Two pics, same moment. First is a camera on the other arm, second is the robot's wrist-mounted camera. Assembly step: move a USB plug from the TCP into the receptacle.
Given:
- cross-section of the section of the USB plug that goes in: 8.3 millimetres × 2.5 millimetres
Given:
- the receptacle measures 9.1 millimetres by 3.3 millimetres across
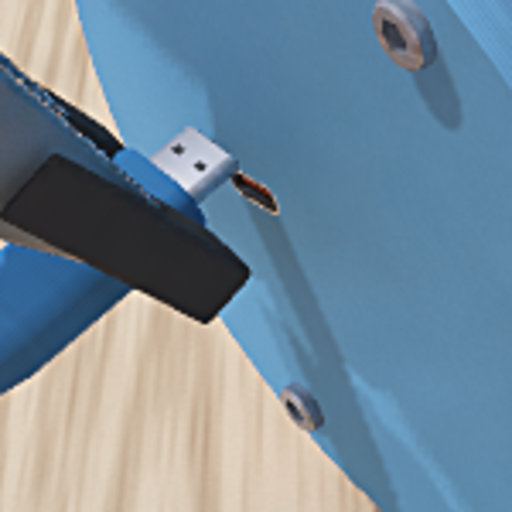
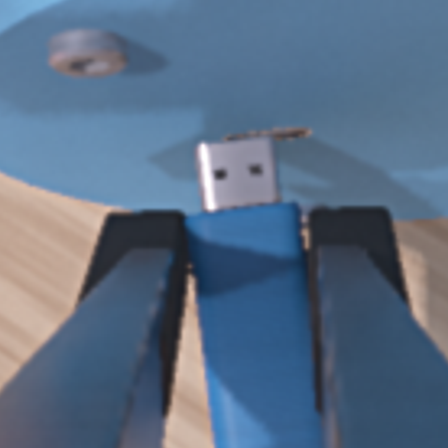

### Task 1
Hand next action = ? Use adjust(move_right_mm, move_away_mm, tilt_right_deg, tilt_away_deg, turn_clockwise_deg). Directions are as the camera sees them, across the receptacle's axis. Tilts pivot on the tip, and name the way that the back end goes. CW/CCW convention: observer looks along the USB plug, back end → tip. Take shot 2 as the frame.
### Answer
adjust(3.4, 5.5, -4, -13, -16)
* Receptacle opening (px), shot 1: [253, 190]
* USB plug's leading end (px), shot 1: [215, 146]
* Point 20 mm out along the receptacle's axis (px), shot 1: [101, 272]
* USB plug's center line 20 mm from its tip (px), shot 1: [78, 261]
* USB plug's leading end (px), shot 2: [234, 140]
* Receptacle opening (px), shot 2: [266, 135]
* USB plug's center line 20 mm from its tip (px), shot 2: [258, 333]
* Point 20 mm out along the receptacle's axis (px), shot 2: [276, 321]
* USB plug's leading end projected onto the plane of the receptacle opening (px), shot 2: [233, 122]
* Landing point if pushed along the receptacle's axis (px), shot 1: [228, 139]
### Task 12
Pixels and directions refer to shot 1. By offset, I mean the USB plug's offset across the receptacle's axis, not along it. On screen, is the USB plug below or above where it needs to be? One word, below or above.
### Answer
above
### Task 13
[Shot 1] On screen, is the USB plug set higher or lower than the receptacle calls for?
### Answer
higher
